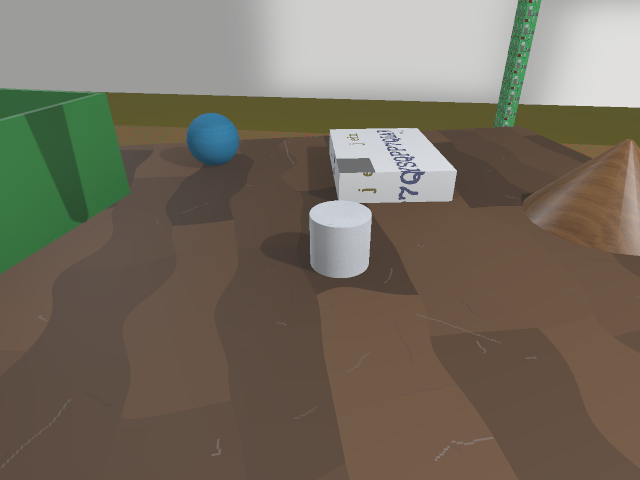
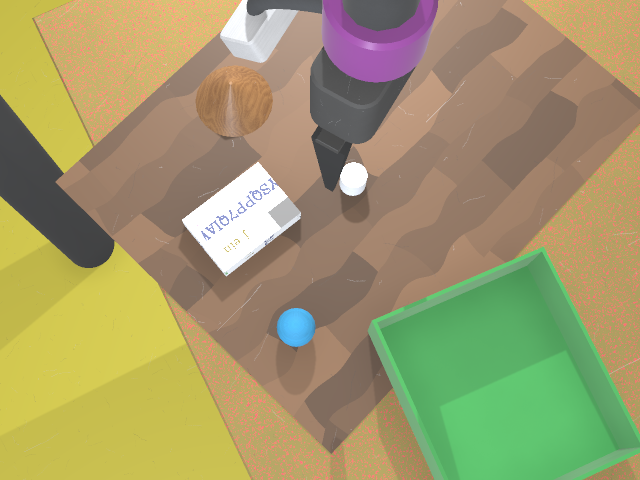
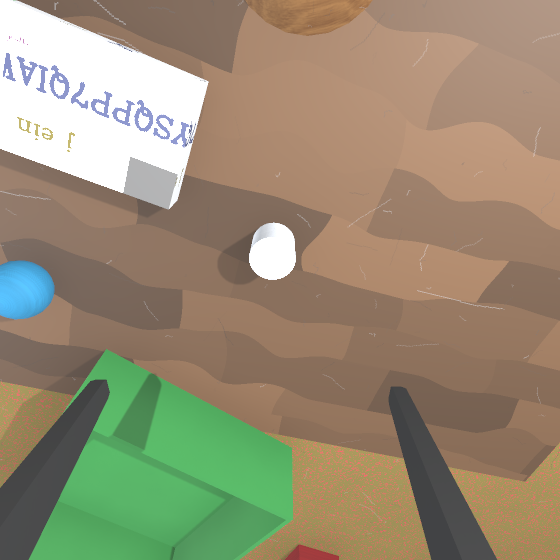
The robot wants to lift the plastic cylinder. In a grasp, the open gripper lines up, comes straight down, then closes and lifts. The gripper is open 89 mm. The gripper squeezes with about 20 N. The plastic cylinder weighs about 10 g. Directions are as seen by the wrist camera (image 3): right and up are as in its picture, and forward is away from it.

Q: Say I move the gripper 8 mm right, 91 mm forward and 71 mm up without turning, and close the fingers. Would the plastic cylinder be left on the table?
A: Yes.
